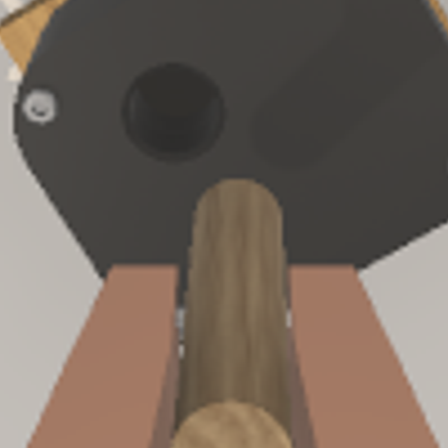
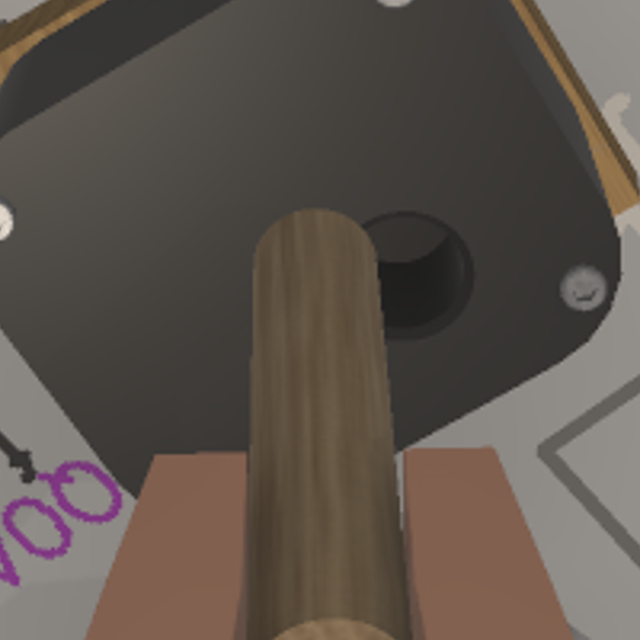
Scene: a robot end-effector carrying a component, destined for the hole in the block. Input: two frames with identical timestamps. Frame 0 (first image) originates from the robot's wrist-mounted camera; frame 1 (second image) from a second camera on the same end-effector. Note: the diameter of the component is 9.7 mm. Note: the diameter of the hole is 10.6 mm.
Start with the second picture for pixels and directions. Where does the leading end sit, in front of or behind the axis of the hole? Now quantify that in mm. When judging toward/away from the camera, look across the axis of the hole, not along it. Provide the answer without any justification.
in front, 8 mm
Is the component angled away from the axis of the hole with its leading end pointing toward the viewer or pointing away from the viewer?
toward
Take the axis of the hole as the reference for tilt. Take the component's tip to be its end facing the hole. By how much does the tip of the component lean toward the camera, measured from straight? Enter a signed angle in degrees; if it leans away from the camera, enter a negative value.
1.9°
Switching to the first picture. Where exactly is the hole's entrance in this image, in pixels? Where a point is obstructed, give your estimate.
(173, 113)
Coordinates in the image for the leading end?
(238, 220)
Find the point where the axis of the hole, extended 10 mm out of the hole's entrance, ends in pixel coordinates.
(170, 139)
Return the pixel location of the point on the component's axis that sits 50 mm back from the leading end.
(232, 416)
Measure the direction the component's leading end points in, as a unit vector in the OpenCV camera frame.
[0.01, -0.19, 0.98]
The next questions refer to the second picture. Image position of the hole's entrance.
(404, 277)
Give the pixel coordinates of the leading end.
(315, 265)
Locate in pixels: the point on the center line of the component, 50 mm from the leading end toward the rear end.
(329, 614)
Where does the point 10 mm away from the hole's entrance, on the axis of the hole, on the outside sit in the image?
(408, 324)
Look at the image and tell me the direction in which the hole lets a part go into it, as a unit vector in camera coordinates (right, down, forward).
[-0.09, -0.41, 0.91]
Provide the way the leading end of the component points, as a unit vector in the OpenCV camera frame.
[-0.11, -0.44, 0.89]
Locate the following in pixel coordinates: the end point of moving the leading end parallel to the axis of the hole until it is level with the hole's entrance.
(314, 195)
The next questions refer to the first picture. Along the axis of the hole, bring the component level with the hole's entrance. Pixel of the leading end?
(237, 175)
